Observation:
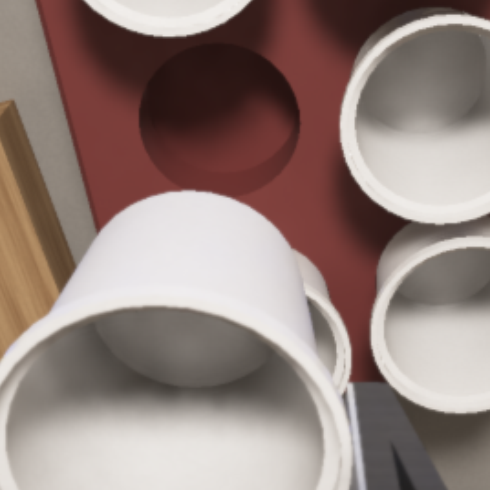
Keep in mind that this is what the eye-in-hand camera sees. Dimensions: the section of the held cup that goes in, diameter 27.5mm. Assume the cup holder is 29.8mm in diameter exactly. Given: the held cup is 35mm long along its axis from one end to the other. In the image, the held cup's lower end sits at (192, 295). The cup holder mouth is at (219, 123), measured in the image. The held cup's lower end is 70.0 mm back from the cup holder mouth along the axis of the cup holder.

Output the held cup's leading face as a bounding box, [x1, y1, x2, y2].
[81, 191, 303, 389]
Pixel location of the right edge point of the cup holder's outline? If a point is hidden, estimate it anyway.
(298, 136)
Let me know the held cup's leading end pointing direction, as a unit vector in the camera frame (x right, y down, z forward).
[-0.01, -0.42, 0.91]
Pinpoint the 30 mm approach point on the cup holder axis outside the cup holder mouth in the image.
(210, 181)
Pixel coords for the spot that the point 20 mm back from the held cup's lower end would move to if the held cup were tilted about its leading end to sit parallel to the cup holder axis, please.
(179, 380)
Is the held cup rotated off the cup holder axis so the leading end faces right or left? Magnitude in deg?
0 degrees
